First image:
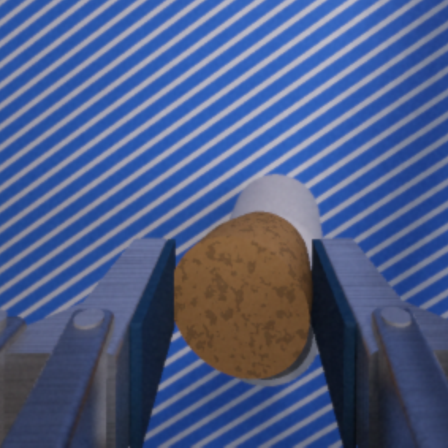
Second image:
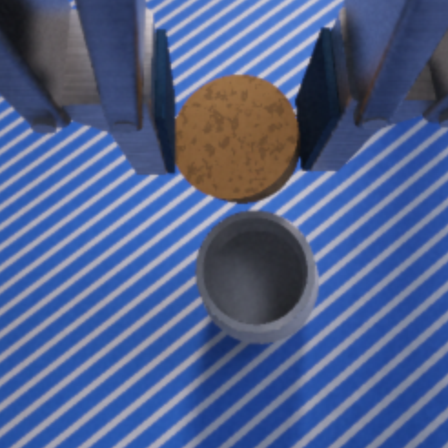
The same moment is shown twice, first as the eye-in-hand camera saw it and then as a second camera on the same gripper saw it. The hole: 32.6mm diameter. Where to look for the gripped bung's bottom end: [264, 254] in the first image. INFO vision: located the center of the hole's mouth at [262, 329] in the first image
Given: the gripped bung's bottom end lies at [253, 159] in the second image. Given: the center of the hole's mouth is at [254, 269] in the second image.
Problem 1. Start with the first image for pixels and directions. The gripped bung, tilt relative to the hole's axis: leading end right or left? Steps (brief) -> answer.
Leading end at [264, 254]
20 mm back along its center line: [243, 294]
If it were straight, that would be at [258, 293]
The difference has a component of 14.9 px left
At about 4.18 px/mm, that's 14.9 / 4.18 = 3.6 mm
Its back end leans asin(3.6 / 20) = 10° that way, so its leading end points right
=> Right
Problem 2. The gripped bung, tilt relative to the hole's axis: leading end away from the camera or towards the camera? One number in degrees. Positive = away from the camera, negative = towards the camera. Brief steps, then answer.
Leading end at [264, 254]
20 mm back along its center line: [243, 294]
If it were straight, that would be at [258, 293]
The difference has a component of 5.4 px away from the camera
At about 4.07 px/mm, that's 5.4 / 4.07 = 1.3 mm
Its back end leans asin(1.3 / 20) = 4° that way, so its leading end points towards the camera
=> -4
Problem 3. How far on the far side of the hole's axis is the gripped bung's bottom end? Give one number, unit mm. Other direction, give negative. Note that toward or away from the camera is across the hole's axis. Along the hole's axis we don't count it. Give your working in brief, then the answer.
Leading end at [264, 254], hole at [262, 329]
Gap along the axis ≈ 14.4 mm
Pushed straight in, it lands at [268, 233]
Its miss has a component of 95.6 px towards the camera
Scale that way ≈ 3.06 px/mm
Offset = 95.6 / 3.06 = 31.2 mm
=> -31.2
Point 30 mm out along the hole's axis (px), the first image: [252, 404]
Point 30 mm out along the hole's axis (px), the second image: [250, 257]
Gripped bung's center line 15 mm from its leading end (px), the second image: [242, 145]
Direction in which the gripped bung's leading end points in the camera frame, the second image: [0.27, 0.27, 0.92]
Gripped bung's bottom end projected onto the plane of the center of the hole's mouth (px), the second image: [255, 172]
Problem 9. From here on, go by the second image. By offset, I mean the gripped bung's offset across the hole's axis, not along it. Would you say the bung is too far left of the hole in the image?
No
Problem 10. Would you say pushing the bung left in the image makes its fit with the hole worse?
No
